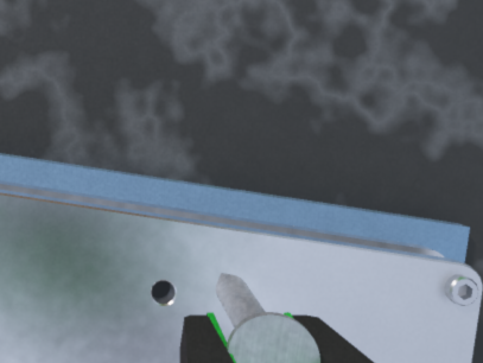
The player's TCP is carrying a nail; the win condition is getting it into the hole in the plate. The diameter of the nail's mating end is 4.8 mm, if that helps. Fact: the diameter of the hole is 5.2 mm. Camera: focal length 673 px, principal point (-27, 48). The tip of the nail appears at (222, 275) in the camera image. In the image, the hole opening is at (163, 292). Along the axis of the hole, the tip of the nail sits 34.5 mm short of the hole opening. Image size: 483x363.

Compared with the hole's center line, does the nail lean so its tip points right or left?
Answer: Right

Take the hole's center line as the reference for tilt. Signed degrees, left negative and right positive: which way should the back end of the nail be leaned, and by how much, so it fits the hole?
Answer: +9°

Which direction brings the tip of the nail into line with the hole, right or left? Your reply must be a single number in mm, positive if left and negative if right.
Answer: 0.1

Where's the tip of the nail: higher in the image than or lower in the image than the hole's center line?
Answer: Higher

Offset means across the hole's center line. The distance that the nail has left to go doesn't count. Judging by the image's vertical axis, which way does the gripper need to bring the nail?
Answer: Down
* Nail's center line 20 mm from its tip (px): (251, 322)
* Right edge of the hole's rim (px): (175, 292)
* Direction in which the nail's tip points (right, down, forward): [0.17, 0.01, 0.99]
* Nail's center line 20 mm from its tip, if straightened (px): (276, 323)
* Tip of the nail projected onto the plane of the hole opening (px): (163, 222)
